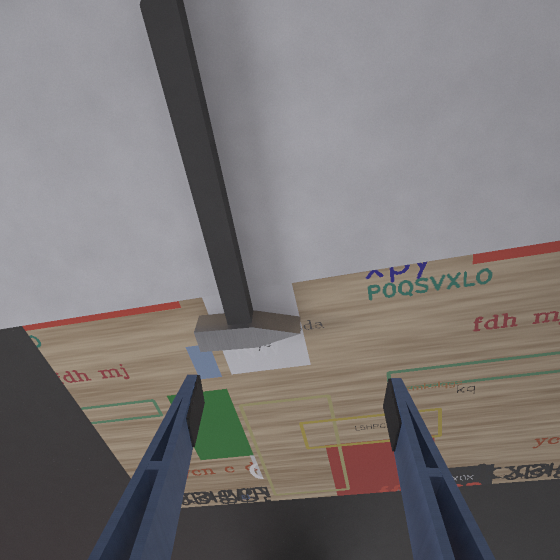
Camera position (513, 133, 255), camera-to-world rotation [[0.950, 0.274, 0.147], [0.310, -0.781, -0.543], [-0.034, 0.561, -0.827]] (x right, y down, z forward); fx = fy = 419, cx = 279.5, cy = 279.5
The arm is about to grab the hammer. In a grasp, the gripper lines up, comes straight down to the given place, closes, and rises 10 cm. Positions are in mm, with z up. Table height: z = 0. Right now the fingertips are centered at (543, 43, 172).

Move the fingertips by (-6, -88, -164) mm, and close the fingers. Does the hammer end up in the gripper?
Yes.

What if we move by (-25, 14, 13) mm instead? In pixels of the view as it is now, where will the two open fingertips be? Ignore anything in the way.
(103, 368) and (324, 372)

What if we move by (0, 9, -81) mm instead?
(241, 234) and (361, 234)

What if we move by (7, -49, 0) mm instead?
(194, 480) and (342, 484)

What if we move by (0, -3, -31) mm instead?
(217, 326) and (366, 328)

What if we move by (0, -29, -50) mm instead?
(210, 341) and (333, 343)

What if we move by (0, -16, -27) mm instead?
(207, 359) and (352, 362)

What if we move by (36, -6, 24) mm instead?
(312, 506) and (516, 512)

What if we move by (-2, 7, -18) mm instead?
(213, 329) and (380, 331)
